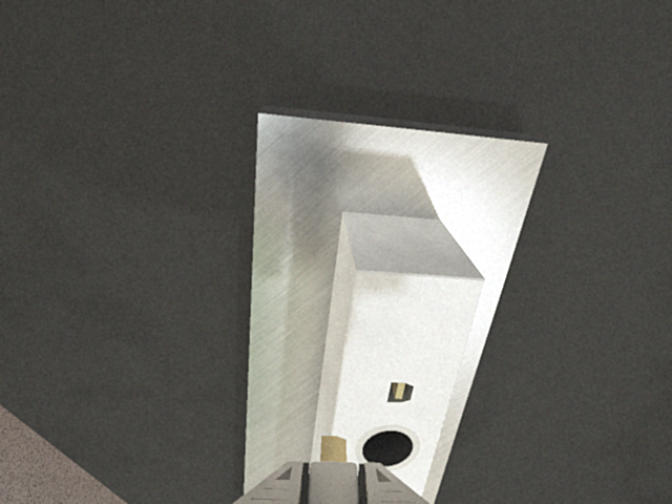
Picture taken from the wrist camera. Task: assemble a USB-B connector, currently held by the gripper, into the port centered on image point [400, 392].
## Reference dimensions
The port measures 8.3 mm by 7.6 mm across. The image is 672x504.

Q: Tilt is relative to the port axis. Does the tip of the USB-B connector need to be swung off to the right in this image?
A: No.
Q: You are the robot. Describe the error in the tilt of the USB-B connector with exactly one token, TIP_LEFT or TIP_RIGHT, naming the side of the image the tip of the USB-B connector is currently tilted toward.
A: TIP_RIGHT
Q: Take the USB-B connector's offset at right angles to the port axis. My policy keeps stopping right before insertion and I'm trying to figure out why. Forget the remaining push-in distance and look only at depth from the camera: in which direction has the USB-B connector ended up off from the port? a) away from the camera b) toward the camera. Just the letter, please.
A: a
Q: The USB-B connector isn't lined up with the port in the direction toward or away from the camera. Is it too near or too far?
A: Too far
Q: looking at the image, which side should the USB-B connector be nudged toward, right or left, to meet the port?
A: right
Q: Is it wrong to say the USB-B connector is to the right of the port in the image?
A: Yes
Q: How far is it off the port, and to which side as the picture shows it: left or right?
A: 22.9 mm to the left
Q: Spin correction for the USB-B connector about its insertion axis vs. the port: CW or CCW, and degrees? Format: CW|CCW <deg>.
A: CW 5
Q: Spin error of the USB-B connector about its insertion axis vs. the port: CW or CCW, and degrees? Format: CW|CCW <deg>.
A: CCW 5
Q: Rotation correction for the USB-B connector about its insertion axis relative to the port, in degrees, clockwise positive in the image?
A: +5
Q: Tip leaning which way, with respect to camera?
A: Away from the camera.
